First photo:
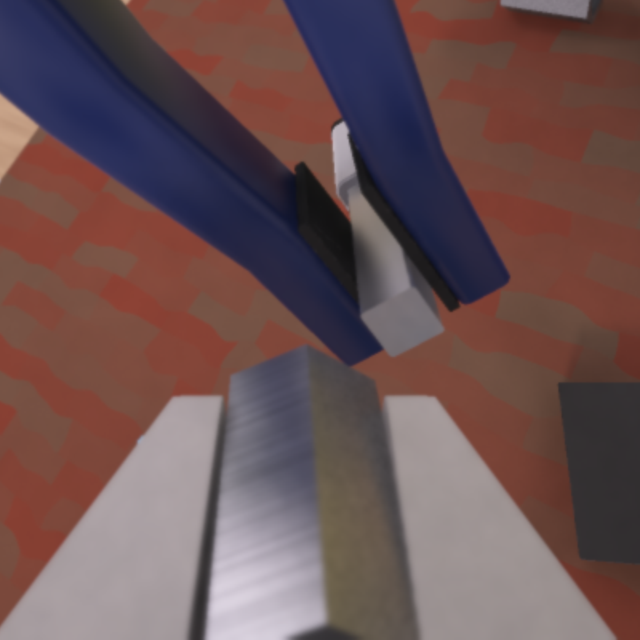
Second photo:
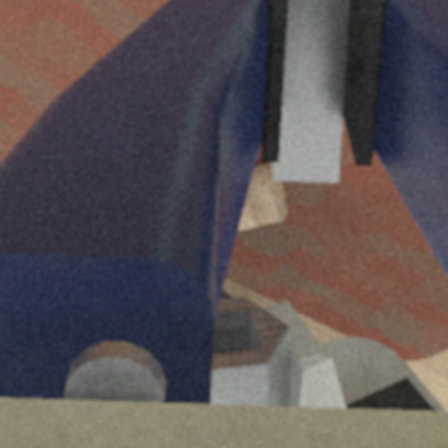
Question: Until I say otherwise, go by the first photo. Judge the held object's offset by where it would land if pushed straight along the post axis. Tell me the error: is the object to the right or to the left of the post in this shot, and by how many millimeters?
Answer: To the left, 14.6 millimeters
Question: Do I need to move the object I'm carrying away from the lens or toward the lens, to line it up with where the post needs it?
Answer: I need to move it away from the lens.
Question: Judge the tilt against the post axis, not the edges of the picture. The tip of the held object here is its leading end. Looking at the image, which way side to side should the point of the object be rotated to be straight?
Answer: Right
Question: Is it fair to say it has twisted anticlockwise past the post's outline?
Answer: No
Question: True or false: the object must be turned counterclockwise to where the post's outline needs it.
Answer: True
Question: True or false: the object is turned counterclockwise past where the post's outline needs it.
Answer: False
